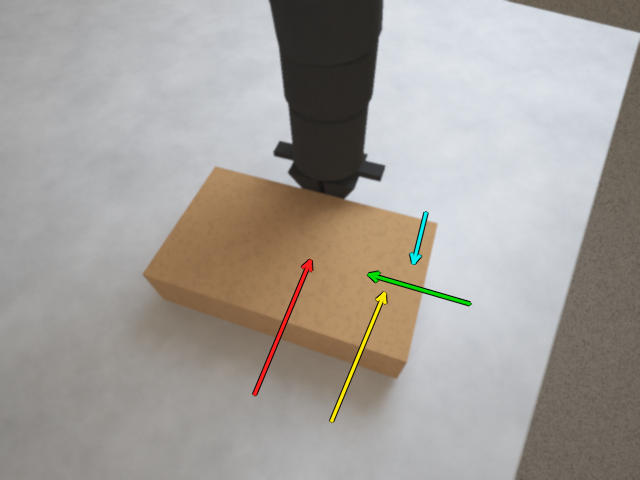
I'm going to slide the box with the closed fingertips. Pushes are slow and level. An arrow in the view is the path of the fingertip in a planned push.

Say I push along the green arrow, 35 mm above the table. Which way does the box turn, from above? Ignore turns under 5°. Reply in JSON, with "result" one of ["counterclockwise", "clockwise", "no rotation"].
{"result": "no rotation"}
